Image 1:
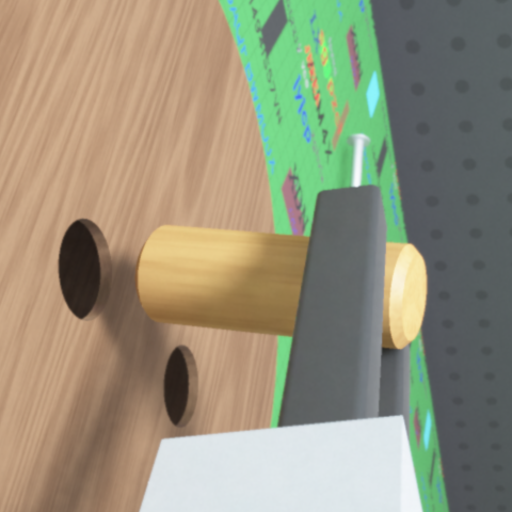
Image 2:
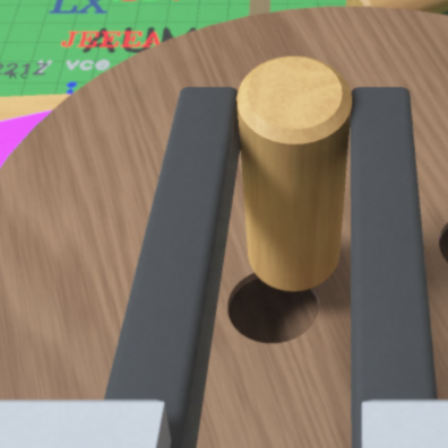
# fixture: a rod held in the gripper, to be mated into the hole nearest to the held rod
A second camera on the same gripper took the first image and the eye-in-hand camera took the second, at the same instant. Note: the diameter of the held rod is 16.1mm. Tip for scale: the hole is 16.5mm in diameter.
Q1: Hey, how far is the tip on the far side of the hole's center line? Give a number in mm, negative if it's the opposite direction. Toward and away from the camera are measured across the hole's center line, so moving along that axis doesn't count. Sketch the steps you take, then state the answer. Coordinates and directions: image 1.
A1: Image 1: tip at (157, 273), hole at (86, 269)
Image 2: tip at (294, 254), hole at (273, 304)
Let g be the gap along the axis, d the offset away from image 1's camera, and s the offset downward in image 1
s ≈ 0.8 mm
In image 1 it looks 11.0 mm out along the axis: 0.87 g + 0.49 d = 11.0
In image 2 it looks 4.1 mm across the axis (right is positive): 0.65 d + 0.76 s = 4.1
Solving: g = 9.6 mm, d = 5.4 mm
Answer: +5.4

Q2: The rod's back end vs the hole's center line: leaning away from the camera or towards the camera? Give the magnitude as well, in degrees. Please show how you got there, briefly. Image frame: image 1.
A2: Tip at (157, 273)
30 mm back along its center line: (327, 289)
If it were straight, that would be at (334, 269)
The difference has a component of 5.1 px towards the camera
At about 1.64 px/mm, that's 5.1 / 1.64 = 3.1 mm
Its back end leans asin(3.1 / 30) = 6° that way, so its tip points away from the camera
Answer: 6° towards

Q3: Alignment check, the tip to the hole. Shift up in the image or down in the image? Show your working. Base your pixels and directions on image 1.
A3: Tip at (157, 273), hole at (86, 269)
Gap along the axis ≈ 9.6 mm
Pushed straight in, it lands at (103, 274)
Its miss has a component of 5.1 px down in the image
Scale that way ≈ 6.11 px/mm
Offset = 5.1 / 6.11 = 0.8 mm
Answer: up

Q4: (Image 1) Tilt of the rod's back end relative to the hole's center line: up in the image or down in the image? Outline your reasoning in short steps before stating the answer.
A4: Tip at (157, 273)
30 mm back along its center line: (327, 289)
If it were straight, that would be at (334, 269)
The difference has a component of 19.7 px down in the image
At about 6.34 px/mm, that's 19.7 / 6.34 = 3.1 mm
Its back end leans asin(3.1 / 30) = 6° that way, so its tip points up in the image
Answer: down
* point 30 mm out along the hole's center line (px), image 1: (265, 265)
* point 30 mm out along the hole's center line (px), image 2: (267, 191)
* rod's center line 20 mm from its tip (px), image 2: (294, 190)
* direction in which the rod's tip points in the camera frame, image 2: [-0.05, 0.60, 0.80]
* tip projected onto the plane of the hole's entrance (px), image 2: (294, 287)

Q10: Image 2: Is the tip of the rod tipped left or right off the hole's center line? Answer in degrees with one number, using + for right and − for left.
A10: -1
